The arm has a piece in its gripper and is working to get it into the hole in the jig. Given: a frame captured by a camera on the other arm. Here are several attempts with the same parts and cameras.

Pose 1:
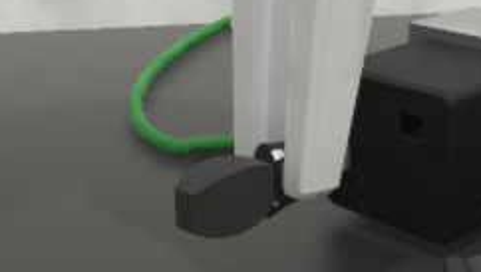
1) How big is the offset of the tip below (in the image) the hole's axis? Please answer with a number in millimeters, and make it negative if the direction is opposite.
0
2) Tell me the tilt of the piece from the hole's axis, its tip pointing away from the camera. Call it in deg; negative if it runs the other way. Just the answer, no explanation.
0
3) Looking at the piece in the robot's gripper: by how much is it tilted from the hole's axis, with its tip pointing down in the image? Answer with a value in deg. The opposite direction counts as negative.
0
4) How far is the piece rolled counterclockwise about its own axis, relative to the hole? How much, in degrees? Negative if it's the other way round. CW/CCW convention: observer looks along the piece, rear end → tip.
0
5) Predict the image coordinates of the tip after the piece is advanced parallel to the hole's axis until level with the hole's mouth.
(410, 127)

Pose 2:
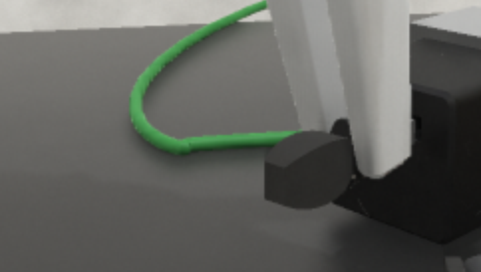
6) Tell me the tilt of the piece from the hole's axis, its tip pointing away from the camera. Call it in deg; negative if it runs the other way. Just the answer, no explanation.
+3
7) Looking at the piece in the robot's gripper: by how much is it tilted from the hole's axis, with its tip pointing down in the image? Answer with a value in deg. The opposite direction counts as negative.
-2
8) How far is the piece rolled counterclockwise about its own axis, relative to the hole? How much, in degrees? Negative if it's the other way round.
0
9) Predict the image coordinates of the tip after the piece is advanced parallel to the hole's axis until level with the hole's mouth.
(422, 122)

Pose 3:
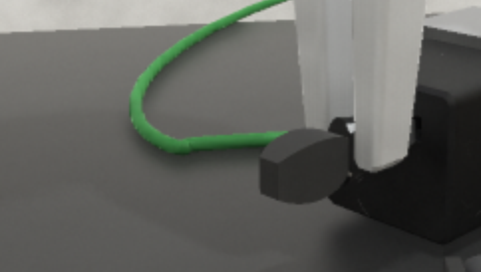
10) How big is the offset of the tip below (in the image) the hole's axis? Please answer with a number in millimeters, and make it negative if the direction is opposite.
0
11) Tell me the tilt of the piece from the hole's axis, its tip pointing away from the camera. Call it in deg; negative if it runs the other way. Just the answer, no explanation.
0
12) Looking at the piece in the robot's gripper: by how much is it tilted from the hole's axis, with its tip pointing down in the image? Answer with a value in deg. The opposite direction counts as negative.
0
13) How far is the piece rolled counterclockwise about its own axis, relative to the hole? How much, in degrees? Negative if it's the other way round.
0
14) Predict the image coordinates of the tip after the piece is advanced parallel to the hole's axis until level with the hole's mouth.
(410, 126)

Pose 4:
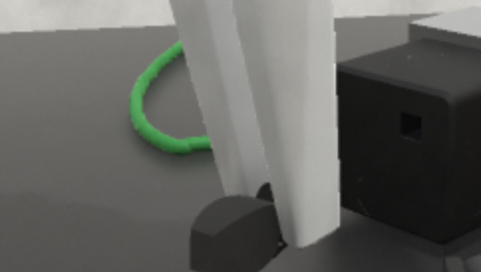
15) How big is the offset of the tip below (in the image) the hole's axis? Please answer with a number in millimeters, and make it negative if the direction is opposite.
+7
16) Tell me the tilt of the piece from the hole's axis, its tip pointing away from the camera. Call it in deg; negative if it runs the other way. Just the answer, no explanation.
+11
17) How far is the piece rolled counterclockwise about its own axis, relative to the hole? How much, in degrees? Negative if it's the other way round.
0
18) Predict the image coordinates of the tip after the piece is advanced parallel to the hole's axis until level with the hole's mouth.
(410, 160)

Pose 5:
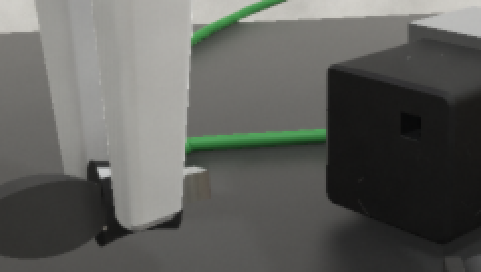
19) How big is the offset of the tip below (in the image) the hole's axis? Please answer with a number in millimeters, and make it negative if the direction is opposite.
-3
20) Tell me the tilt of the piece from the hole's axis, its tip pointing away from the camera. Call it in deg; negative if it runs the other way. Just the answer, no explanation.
-7
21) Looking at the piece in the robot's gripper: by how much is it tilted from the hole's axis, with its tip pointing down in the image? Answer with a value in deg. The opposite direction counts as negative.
+7
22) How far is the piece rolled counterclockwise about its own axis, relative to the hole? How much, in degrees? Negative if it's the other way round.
+9
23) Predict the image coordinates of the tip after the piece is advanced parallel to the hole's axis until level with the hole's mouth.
(401, 112)

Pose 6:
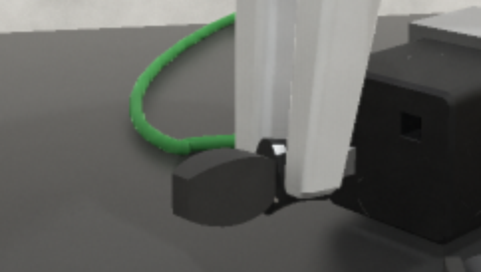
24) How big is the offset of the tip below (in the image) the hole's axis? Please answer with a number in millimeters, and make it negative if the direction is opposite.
+1
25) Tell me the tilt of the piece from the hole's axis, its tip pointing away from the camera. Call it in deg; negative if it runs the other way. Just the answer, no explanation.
-1
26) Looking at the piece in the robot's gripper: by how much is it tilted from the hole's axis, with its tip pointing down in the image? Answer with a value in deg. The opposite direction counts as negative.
+5
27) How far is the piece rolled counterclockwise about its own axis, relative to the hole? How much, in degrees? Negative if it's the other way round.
+4
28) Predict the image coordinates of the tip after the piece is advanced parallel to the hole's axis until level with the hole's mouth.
(417, 131)

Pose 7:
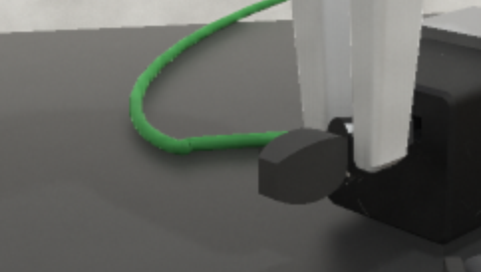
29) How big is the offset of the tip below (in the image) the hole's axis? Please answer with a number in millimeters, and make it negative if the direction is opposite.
0
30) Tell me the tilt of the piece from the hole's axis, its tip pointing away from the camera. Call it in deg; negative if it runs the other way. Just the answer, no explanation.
0
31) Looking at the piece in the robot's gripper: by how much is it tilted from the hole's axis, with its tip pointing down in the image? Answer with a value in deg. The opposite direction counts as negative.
0
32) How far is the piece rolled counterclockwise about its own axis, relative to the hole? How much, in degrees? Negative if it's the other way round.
0
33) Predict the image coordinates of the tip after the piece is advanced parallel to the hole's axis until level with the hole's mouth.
(410, 126)

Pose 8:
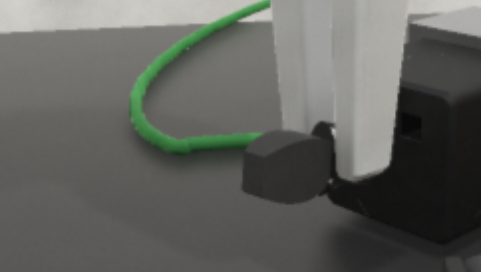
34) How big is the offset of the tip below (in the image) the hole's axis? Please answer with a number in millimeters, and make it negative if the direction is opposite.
+2
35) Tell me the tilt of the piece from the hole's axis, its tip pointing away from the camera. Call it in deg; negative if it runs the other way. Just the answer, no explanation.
+8
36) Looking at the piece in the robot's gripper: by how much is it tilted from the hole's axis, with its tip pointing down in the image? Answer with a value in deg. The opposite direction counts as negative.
+5
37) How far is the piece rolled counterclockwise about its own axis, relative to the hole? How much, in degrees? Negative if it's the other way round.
+1
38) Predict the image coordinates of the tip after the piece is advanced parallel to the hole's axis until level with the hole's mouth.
(410, 135)
